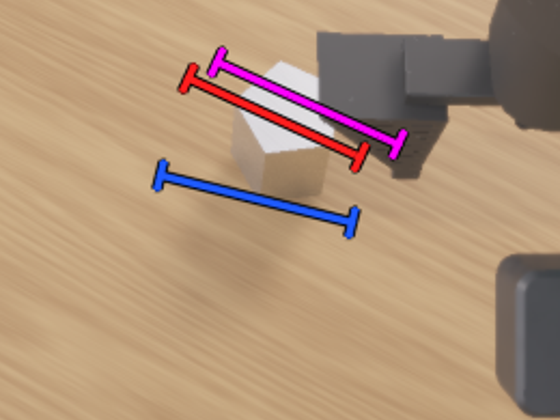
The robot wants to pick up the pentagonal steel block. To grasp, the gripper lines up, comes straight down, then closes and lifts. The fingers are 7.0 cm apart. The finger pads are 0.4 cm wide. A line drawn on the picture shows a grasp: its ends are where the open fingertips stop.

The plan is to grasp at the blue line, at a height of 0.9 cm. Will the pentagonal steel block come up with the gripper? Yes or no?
No
